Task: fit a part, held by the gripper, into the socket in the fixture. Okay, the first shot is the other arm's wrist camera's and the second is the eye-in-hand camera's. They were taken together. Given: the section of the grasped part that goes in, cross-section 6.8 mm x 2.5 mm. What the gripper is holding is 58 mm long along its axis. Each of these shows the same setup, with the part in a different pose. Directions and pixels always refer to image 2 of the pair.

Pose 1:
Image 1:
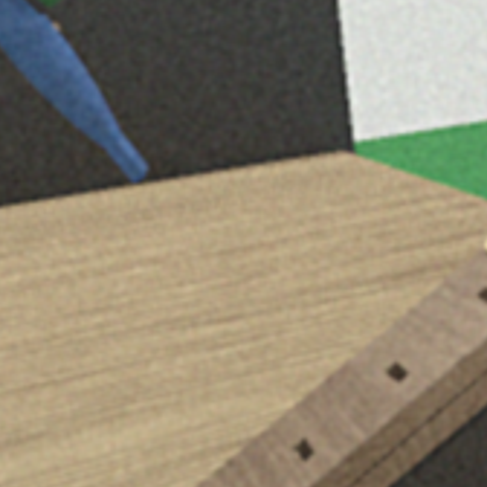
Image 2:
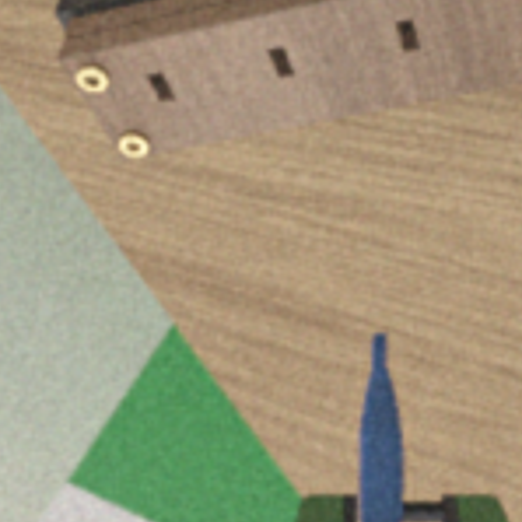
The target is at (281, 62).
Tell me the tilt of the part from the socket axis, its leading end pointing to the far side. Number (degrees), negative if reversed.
0
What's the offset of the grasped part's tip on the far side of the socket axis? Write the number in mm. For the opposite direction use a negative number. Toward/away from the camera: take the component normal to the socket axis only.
12.9
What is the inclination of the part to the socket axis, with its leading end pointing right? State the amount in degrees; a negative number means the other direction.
0
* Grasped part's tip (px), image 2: (379, 342)
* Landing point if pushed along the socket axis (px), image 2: (376, 112)
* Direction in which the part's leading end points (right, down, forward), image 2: [0.01, -0.77, 0.64]

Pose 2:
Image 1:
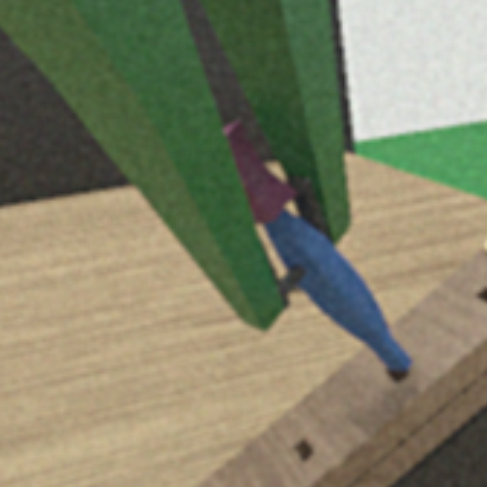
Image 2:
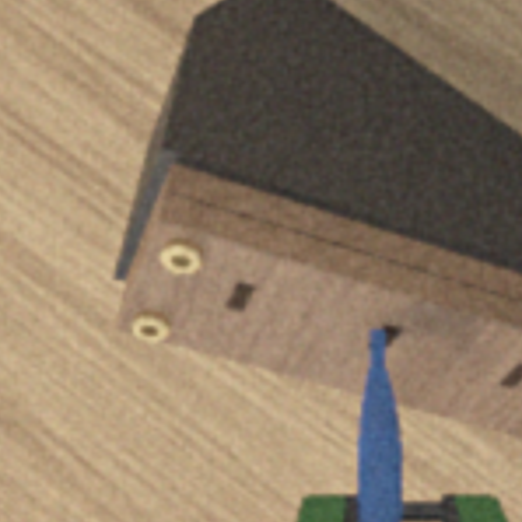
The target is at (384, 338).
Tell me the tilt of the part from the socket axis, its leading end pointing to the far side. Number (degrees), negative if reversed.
-6
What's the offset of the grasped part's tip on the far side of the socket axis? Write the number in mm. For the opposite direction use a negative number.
-0.7
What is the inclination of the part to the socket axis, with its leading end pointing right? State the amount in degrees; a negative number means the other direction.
-2
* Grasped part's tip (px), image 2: (376, 338)
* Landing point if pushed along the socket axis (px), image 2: (376, 336)
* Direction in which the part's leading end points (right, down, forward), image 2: [0.00, -0.80, 0.60]

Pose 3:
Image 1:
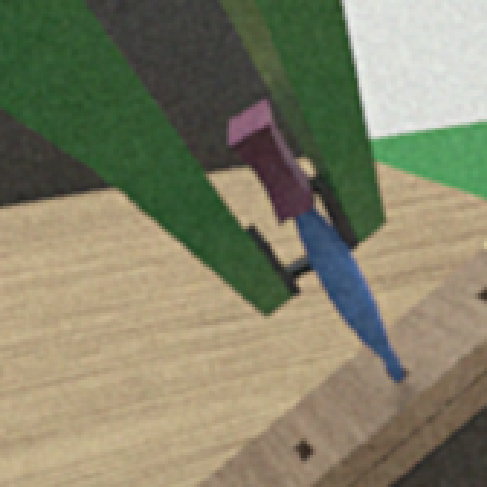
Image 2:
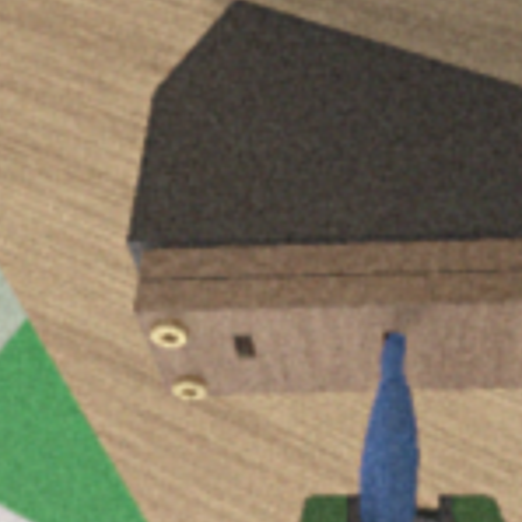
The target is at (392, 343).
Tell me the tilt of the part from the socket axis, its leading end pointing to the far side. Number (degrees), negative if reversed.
3
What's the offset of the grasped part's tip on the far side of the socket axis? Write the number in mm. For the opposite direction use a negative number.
-2.4
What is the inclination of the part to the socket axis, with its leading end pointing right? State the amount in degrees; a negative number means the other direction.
3
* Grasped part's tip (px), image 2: (393, 343)
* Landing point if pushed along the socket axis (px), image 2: (392, 336)
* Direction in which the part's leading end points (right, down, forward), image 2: [0.06, -0.77, 0.64]

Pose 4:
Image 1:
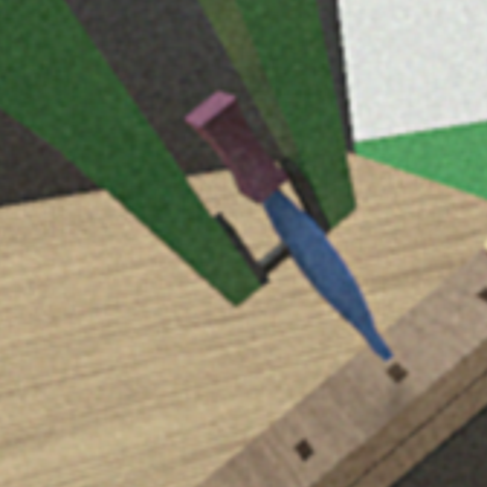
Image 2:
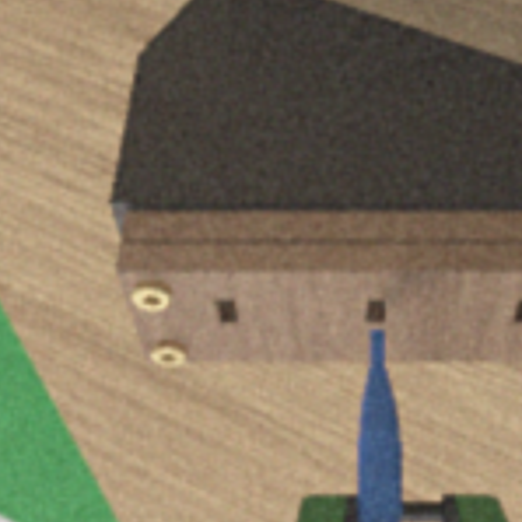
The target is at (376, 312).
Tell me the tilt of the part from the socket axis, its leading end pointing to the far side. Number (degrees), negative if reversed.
0
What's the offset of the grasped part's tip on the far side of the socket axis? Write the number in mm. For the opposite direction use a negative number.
0.0
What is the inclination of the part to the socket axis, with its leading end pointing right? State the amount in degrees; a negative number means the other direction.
0
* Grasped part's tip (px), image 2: (376, 338)
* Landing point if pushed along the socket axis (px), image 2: (376, 312)
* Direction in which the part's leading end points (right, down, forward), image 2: [0.00, -0.80, 0.60]

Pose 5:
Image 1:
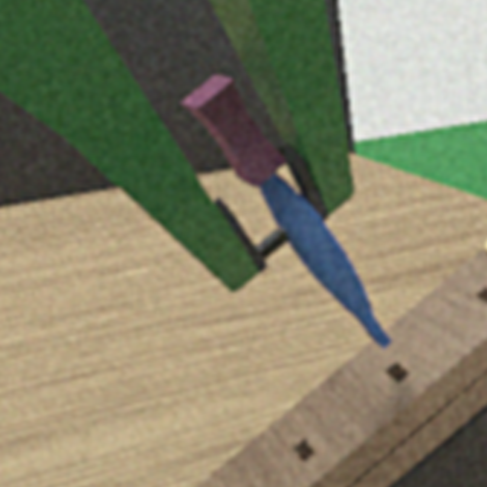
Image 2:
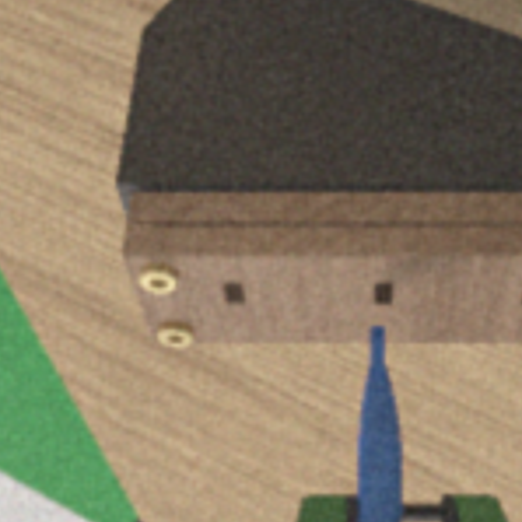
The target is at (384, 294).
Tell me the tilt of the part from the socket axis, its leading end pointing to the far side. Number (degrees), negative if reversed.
0
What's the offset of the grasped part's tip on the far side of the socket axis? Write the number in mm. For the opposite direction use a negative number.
1.2
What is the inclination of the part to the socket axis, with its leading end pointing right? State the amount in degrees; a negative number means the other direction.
0
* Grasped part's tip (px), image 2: (376, 335)
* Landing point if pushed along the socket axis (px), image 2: (376, 298)
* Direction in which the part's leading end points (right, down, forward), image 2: [0.00, -0.82, 0.57]
